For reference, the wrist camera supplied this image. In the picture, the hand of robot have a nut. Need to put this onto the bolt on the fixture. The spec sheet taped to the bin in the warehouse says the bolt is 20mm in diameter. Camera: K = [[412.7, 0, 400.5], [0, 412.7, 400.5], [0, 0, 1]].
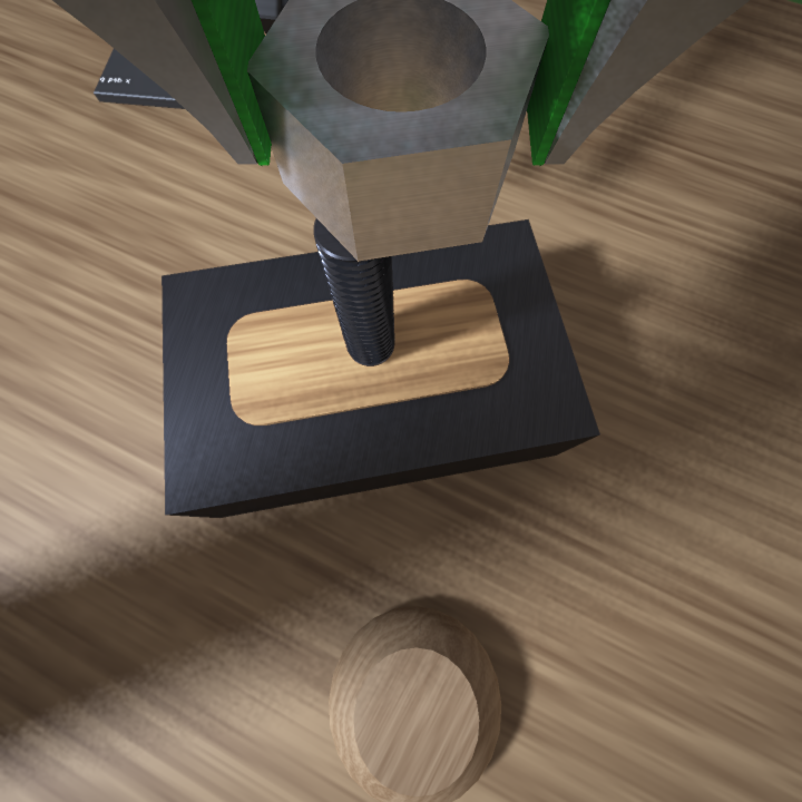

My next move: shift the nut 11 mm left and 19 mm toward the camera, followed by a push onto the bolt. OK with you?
Not yet. That move goes the wrong way. Move the nut 11 mm left and 19 mm away from the camera. Then guide it straight on.

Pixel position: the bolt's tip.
(351, 226)

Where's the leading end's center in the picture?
(400, 168)

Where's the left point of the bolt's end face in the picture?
(315, 229)

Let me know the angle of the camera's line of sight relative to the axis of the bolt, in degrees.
41°

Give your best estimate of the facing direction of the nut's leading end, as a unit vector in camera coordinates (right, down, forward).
[0.00, 0.30, 0.96]

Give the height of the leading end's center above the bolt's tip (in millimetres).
34 mm

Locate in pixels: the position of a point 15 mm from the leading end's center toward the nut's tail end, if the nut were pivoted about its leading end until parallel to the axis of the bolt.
(400, 66)

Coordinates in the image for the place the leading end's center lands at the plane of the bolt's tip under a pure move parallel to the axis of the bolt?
(400, 287)
